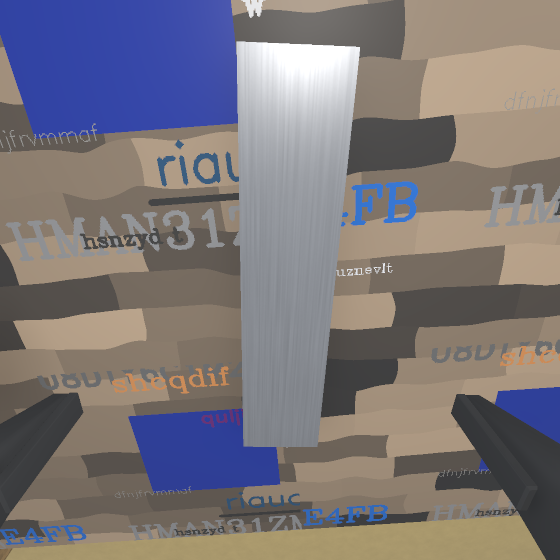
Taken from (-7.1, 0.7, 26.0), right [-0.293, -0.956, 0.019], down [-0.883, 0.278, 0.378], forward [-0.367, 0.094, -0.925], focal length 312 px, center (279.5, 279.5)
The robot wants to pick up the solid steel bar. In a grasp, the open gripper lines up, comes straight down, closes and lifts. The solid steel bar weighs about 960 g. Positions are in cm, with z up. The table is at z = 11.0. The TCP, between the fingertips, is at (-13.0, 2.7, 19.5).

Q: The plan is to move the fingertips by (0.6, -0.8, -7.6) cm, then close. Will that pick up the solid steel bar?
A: Yes.

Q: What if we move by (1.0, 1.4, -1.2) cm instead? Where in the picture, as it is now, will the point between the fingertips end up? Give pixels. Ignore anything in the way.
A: (215, 357)

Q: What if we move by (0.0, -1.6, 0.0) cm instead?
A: (326, 388)

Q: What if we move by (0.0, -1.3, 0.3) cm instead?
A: (319, 398)

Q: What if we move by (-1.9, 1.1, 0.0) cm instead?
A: (254, 459)

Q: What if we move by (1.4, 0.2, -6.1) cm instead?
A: (256, 275)

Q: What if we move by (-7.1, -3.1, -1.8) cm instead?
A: (400, 483)

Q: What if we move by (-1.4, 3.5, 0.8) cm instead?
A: (164, 494)

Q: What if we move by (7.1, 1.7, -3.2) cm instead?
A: (137, 151)
